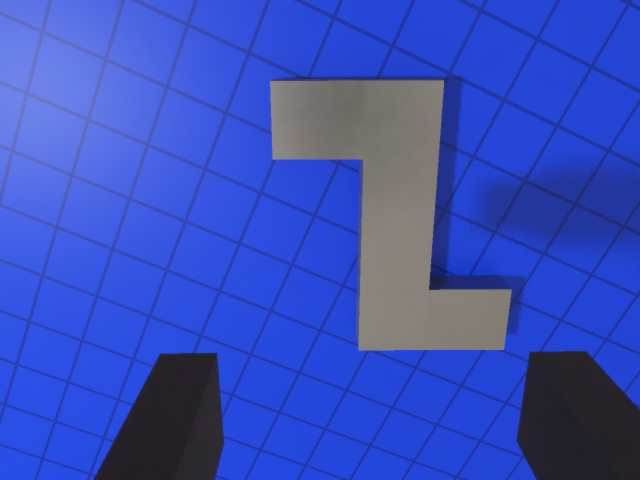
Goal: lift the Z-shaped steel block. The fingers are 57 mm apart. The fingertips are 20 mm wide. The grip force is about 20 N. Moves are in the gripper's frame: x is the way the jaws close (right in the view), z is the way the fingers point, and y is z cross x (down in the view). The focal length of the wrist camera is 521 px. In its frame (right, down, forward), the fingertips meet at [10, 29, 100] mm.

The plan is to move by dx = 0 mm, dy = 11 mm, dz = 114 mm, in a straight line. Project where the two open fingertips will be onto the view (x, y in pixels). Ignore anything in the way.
[272, 245] and [414, 244]

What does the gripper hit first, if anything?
Nothing

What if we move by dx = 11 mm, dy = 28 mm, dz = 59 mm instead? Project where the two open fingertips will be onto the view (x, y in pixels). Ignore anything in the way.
[293, 354] and [473, 353]

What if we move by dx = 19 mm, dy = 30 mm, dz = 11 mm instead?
[322, 475] and [569, 474]

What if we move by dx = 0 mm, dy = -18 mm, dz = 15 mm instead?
[228, 278] and [504, 276]

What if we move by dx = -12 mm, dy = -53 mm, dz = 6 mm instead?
[138, 108] and [474, 107]

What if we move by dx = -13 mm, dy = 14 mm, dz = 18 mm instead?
[182, 397] and [427, 396]

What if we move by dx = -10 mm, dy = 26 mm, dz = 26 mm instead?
[205, 419] and [429, 418]
